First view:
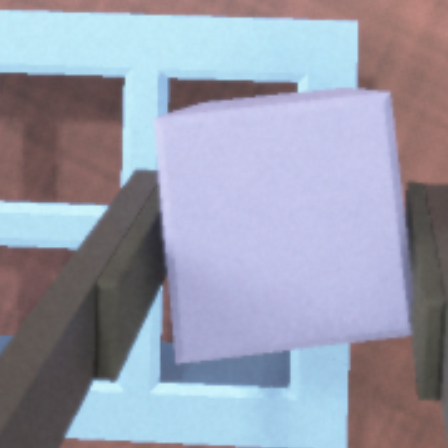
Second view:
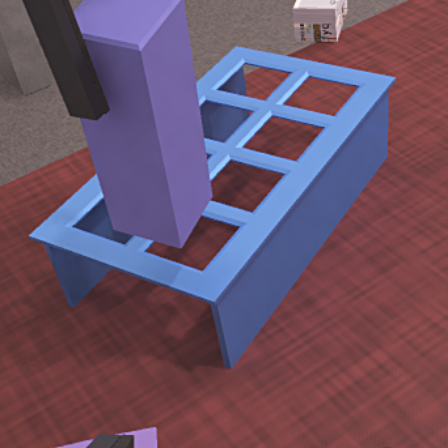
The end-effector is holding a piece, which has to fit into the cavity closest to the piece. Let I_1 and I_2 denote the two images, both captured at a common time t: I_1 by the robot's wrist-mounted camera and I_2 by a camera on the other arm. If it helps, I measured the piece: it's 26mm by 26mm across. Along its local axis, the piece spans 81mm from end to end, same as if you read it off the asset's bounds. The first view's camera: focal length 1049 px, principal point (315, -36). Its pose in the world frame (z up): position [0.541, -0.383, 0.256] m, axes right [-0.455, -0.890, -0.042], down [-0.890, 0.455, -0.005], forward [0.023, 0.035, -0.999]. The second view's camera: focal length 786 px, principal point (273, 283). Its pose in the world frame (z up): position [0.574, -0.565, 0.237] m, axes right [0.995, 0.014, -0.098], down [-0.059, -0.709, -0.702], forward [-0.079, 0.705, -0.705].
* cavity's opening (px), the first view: (230, 146)
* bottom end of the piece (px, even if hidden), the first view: (281, 165)
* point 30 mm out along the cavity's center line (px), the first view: (209, 174)
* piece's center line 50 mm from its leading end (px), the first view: (283, 195)
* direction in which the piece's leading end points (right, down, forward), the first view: [-0.04, 0.11, 0.99]
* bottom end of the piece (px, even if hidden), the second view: (164, 214)
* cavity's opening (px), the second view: (192, 237)
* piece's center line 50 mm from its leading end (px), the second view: (139, 101)
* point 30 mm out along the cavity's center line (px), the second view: (177, 174)
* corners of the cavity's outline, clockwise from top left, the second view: (182, 207), (240, 225), (202, 269), (143, 249)
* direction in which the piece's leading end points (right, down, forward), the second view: [0.04, 0.62, 0.79]
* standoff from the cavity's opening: 20.5 mm
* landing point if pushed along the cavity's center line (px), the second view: (175, 257)
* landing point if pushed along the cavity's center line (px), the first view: (288, 147)
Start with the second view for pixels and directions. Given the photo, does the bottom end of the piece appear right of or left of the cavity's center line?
left
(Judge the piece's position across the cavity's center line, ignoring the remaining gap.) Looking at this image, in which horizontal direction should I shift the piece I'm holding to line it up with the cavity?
To the right.
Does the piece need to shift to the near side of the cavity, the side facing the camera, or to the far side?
far
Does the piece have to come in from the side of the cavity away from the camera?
No
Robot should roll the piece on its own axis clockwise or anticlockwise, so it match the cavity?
clockwise
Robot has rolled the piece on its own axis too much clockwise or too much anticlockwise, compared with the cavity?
anticlockwise
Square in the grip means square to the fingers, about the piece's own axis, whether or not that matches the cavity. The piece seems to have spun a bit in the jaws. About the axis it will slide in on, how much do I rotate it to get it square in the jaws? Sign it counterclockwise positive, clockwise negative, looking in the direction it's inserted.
-9°
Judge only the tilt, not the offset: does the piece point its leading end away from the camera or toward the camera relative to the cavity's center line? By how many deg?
away, 7°
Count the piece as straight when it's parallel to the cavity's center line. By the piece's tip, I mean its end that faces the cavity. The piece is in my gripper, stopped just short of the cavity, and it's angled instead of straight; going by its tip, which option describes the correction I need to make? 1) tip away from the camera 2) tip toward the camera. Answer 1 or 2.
2
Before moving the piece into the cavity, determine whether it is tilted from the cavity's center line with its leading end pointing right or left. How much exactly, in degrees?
left, 1°
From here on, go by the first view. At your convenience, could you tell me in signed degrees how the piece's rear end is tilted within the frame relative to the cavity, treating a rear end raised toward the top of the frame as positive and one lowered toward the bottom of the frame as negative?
+6°
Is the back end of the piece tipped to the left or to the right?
right
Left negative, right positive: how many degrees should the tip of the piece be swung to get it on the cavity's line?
5°
